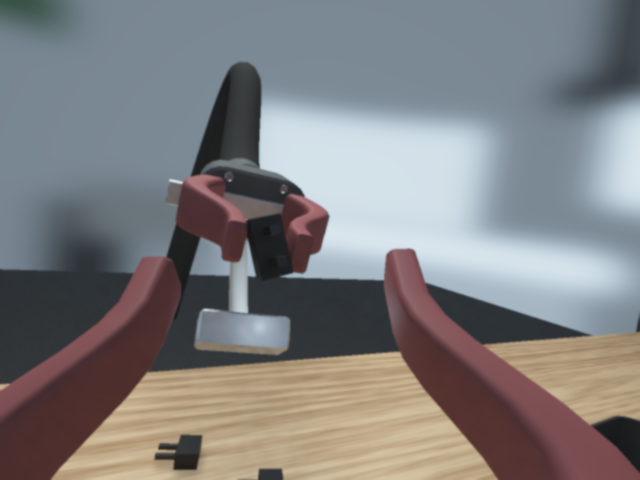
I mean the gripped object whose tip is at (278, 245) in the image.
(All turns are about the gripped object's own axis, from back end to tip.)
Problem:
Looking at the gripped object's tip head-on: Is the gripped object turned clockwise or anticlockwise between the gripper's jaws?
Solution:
Anticlockwise
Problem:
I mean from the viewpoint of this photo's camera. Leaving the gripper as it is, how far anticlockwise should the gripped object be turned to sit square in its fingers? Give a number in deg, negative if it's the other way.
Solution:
-22.8
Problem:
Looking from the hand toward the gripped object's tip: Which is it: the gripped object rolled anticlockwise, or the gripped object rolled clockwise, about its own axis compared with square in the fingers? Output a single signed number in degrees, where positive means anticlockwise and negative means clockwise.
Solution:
-22.8
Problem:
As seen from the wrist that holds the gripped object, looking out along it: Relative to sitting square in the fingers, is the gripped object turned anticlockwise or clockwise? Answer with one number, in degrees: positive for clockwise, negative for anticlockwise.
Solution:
22.8
